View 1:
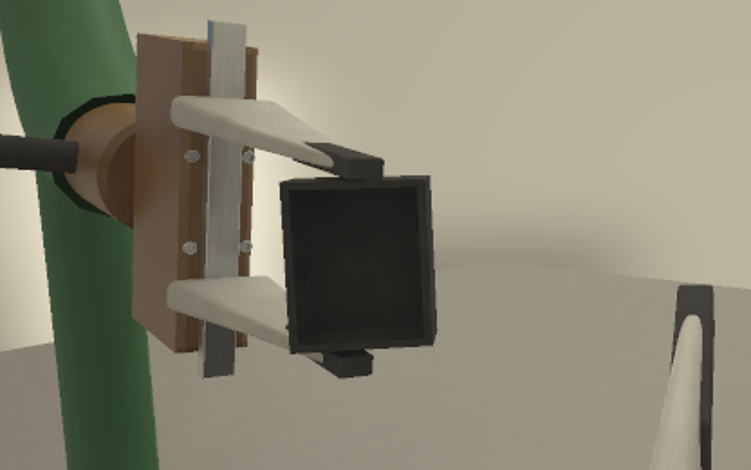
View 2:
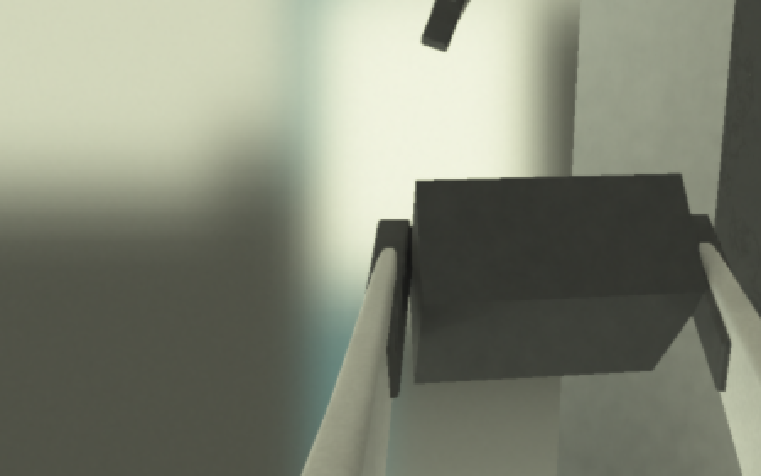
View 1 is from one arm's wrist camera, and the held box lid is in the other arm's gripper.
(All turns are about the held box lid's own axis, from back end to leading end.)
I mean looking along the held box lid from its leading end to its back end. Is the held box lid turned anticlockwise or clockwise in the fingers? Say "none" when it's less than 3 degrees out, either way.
Anticlockwise
